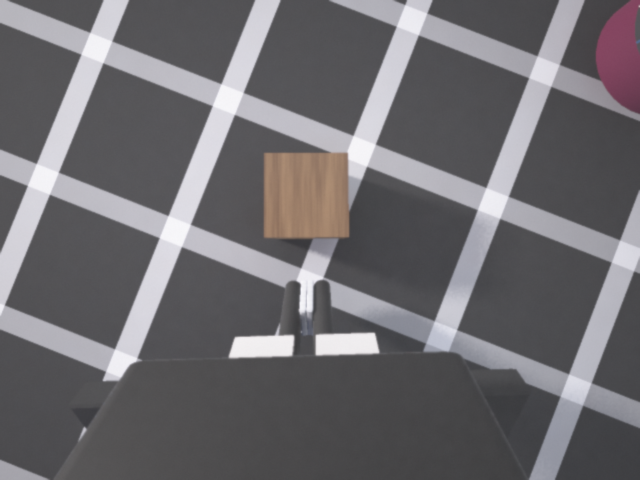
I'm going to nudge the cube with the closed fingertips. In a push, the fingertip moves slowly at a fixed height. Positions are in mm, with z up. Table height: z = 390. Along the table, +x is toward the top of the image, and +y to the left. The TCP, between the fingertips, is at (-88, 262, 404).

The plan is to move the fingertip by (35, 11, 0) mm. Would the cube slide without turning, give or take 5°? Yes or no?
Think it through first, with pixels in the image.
The push goes from (308, 291) to (277, 196).
In the image, it goes mostly up.
The center of mass is at (308, 201).
The push's line passes left of the center of mass.
Pushing up, left of the center of mass, turns it clockwise.
Answer: No
